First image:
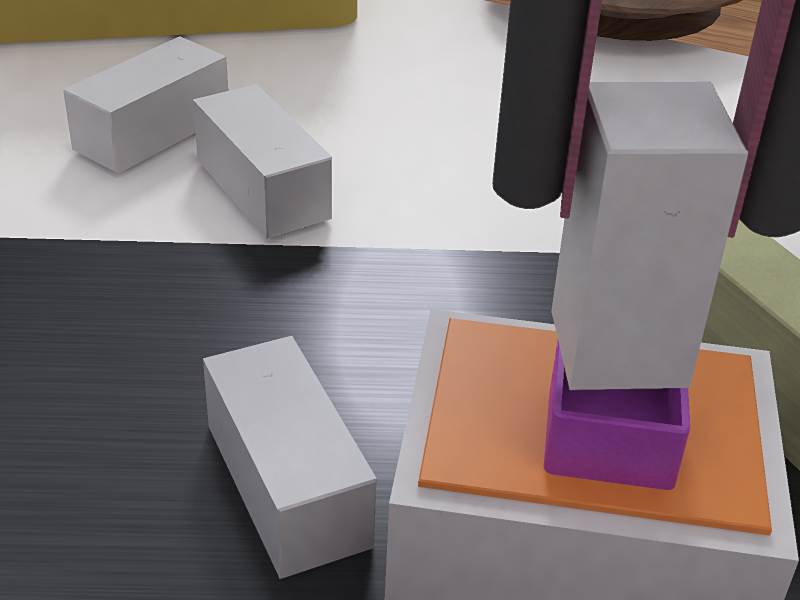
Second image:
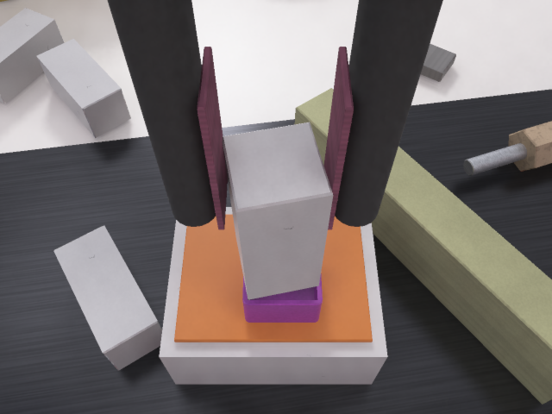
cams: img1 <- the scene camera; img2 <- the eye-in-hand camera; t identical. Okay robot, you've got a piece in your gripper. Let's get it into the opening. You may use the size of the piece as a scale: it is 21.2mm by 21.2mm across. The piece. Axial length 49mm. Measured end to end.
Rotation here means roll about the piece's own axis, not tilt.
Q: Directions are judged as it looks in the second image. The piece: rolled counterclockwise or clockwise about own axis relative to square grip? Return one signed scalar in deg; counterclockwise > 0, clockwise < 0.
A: 12
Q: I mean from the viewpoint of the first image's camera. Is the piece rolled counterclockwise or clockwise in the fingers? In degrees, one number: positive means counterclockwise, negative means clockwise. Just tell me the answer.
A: 12
